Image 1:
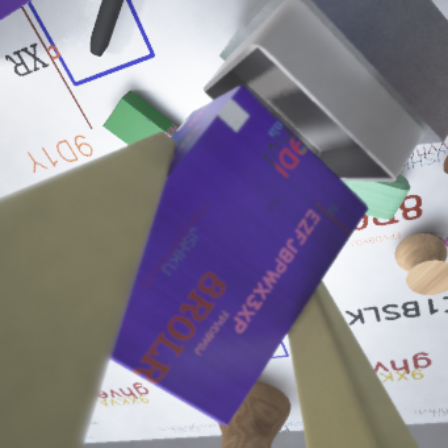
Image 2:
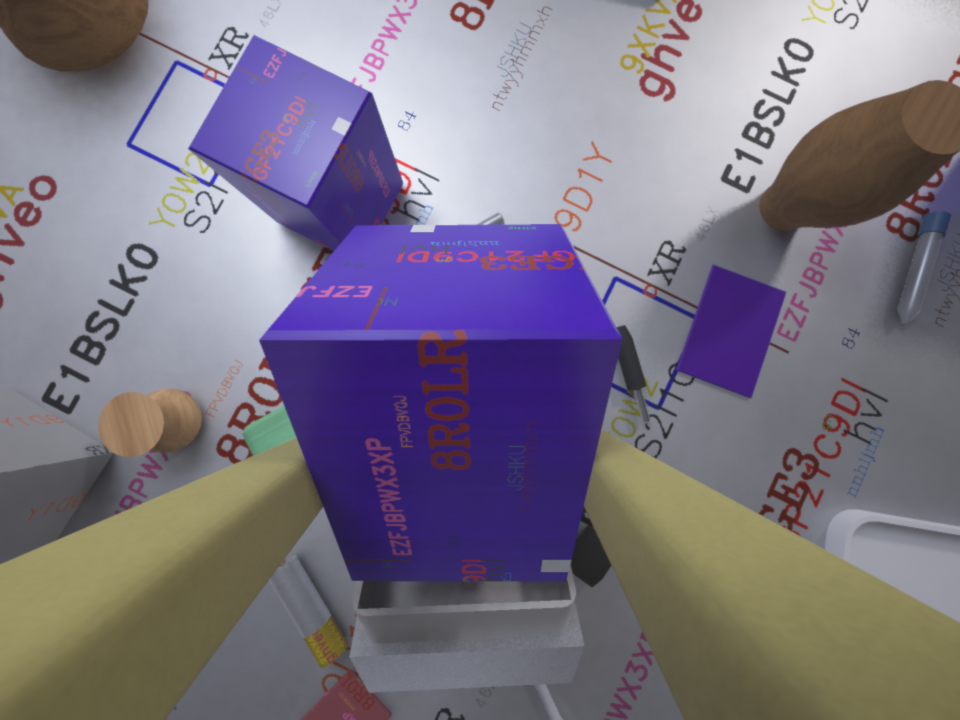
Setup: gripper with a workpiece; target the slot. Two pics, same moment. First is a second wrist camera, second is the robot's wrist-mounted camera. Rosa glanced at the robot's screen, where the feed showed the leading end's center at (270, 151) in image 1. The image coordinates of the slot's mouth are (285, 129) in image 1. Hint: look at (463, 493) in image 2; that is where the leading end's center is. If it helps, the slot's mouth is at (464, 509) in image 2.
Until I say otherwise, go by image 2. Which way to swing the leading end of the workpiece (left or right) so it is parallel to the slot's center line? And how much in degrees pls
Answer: Right, 0.6°
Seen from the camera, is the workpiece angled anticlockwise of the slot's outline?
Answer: No
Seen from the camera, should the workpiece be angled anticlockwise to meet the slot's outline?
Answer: Yes
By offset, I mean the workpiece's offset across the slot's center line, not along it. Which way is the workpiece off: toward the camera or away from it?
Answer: Toward the camera, 1.2 mm.
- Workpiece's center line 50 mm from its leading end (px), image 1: (173, 281)
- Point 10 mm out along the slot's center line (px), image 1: (268, 152)
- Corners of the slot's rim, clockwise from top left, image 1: (204, 92), (257, 46), (393, 178), (301, 177)
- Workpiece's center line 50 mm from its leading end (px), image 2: (455, 344)
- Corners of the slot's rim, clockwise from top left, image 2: (389, 446), (539, 440), (571, 599), (357, 609)
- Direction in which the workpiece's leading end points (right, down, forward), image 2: [0.01, 0.82, 0.58]
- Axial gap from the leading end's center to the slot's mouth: 9.7 mm
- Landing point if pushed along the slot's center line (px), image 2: (464, 513)
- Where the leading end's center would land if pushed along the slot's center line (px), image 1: (286, 128)
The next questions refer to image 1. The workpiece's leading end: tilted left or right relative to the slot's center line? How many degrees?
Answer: Right, 0.6°
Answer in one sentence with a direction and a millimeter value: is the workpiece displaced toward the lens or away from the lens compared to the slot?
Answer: It is displaced 1.1 mm toward the lens.
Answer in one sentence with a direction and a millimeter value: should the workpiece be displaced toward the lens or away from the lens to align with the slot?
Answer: It should be displaced 1.1 mm away from the lens.
